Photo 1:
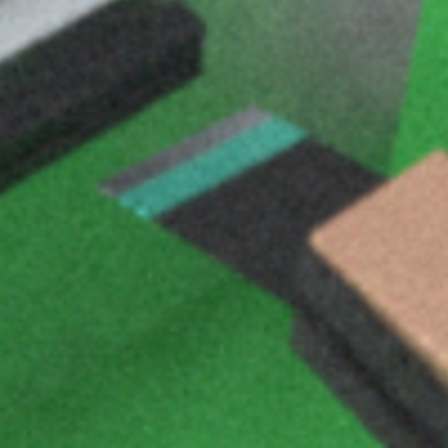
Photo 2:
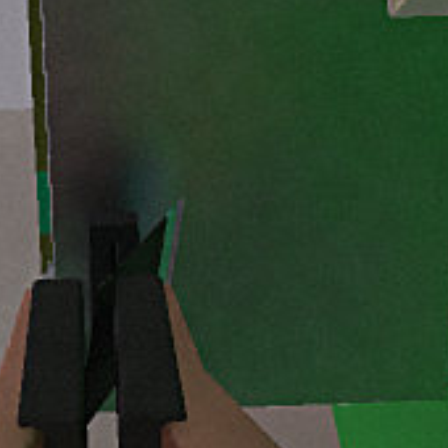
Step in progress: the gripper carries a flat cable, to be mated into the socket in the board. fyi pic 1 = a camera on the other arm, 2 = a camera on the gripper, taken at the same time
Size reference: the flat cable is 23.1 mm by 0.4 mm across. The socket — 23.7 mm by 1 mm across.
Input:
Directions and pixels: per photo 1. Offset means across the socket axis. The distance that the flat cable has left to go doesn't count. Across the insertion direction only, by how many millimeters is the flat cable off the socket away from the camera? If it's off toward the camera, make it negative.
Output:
+13.5 mm
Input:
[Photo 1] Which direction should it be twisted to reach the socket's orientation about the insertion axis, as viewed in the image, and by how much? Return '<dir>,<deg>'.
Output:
counterclockwise,9
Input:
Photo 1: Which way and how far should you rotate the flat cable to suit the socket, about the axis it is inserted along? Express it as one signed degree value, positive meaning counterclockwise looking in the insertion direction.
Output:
+9°
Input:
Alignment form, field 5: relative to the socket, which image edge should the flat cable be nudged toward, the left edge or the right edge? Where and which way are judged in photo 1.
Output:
Left edge
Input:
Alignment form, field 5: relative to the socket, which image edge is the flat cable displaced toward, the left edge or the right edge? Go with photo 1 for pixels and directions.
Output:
Right edge
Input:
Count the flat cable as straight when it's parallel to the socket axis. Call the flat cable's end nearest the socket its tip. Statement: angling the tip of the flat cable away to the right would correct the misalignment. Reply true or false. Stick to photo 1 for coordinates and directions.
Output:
true
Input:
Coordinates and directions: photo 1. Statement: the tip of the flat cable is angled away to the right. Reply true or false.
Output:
false
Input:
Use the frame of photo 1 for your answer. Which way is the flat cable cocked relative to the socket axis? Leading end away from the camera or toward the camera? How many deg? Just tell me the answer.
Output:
Away, 19°
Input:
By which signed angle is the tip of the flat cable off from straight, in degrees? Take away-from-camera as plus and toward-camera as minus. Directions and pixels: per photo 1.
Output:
+19°
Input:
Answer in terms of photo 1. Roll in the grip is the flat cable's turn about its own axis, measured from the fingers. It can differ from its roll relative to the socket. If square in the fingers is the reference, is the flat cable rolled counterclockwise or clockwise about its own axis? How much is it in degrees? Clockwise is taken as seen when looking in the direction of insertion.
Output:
Clockwise, 10°
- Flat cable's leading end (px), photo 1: (176, 144)
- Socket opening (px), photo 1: (92, 118)
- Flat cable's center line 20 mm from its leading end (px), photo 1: (291, 210)
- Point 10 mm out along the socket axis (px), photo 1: (148, 177)
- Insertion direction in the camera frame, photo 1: [-0.64, -0.64, 0.43]
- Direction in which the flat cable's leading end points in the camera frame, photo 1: [-0.66, -0.35, 0.67]
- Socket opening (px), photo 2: (115, 305)
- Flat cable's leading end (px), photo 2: (173, 258)
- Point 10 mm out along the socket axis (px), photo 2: (117, 332)
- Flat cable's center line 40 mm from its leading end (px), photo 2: (90, 361)
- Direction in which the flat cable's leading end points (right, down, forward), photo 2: [0.34, -0.24, 0.91]
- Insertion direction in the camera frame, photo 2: [-0.03, -0.30, 0.95]
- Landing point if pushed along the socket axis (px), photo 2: (172, 252)
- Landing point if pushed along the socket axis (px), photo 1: (164, 131)
